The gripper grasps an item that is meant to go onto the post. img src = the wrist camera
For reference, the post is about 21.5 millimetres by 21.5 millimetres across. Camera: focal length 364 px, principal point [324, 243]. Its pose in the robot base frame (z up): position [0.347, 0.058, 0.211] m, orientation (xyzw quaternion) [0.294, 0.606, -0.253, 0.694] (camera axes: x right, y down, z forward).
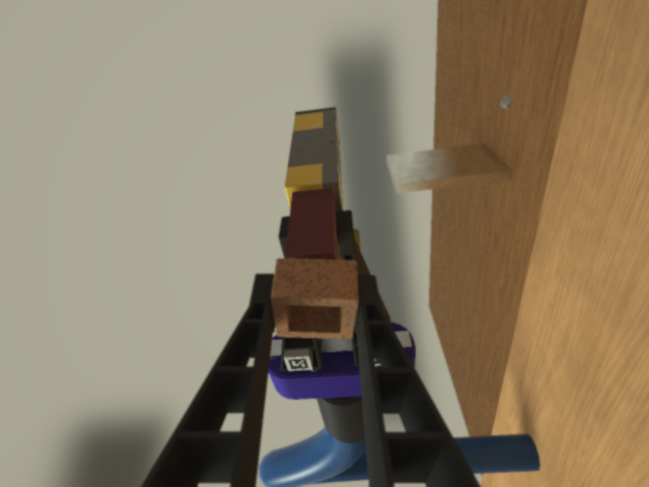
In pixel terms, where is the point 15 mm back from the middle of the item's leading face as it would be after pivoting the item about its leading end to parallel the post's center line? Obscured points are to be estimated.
[315, 309]
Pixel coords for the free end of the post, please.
[312, 271]
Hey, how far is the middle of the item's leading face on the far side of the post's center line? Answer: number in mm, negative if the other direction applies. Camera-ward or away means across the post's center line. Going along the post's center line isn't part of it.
-0.9
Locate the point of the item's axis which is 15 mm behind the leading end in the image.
[314, 312]
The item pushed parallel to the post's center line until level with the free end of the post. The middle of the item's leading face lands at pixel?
[316, 270]
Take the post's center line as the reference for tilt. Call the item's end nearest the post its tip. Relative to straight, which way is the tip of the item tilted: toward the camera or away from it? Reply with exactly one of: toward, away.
toward
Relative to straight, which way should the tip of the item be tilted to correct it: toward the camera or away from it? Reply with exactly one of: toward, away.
away
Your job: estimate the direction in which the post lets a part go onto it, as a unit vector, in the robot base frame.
[0.03, -1.00, -0.01]
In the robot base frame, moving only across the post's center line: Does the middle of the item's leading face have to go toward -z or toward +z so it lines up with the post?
+z
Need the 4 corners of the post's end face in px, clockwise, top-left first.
[284, 257], [334, 252], [339, 285], [293, 289]
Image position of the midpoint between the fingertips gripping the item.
[315, 289]
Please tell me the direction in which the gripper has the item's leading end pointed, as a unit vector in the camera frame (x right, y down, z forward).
[0.02, -0.76, 0.65]
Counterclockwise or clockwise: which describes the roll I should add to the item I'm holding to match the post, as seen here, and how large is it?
Counterclockwise, 9°.
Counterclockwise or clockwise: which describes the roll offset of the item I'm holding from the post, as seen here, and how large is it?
Clockwise, 9°.
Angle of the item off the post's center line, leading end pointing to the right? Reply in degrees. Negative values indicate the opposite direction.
1
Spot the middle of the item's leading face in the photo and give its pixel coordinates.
[316, 281]
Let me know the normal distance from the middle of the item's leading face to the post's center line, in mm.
1.8 mm
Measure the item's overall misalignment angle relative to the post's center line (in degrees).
7°
